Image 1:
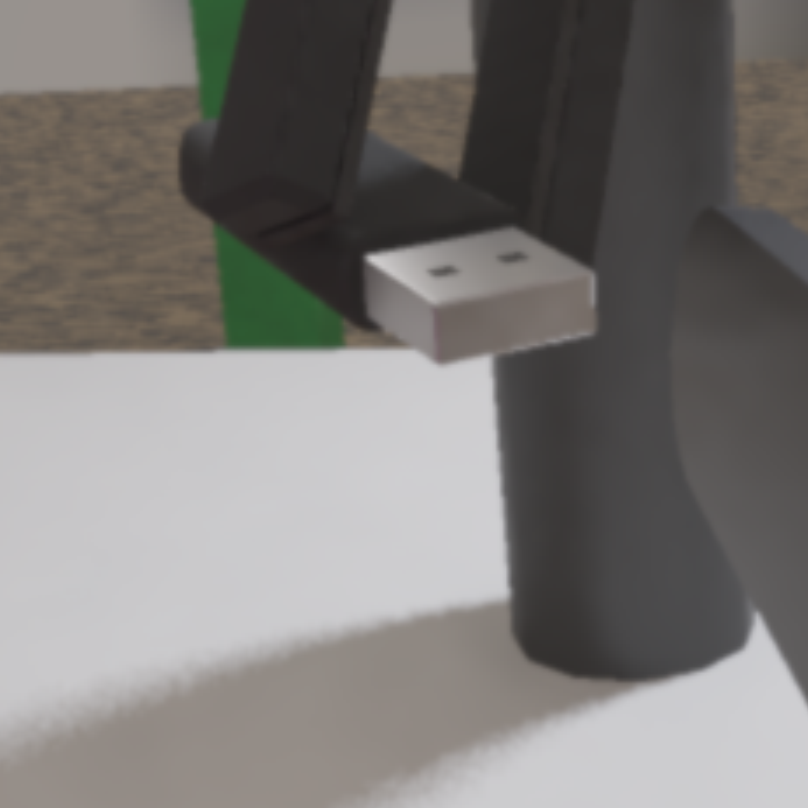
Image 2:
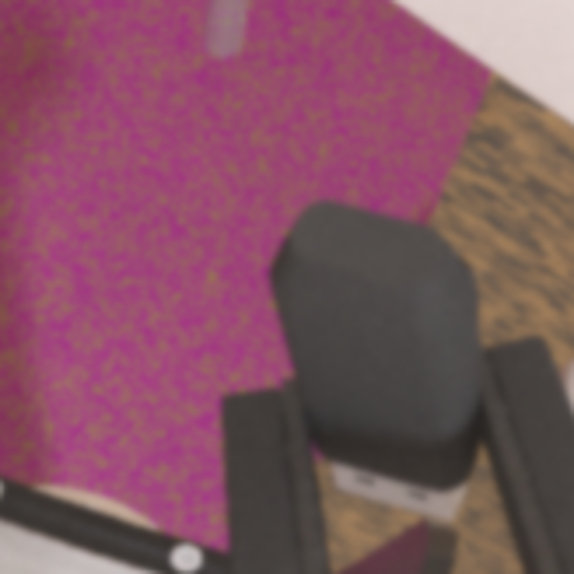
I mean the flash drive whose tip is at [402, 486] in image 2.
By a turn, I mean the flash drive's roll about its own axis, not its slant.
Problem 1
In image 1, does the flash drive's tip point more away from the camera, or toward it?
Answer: Toward
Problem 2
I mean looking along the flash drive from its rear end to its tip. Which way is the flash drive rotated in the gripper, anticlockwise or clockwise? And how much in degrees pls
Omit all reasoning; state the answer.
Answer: Clockwise, 30.7 degrees
